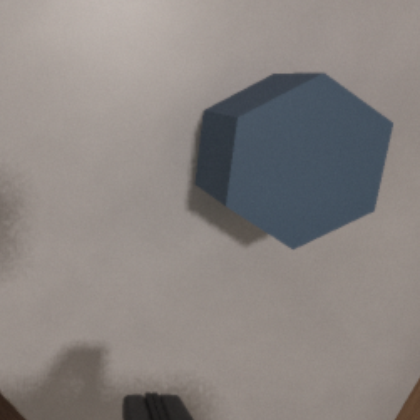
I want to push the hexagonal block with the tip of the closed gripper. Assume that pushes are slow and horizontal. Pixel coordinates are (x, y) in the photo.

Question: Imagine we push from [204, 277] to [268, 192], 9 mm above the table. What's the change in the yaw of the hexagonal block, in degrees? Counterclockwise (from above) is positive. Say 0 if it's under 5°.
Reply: 22

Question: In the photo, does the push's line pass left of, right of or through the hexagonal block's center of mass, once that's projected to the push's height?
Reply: Right of it

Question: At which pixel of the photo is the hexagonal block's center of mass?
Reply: [282, 157]
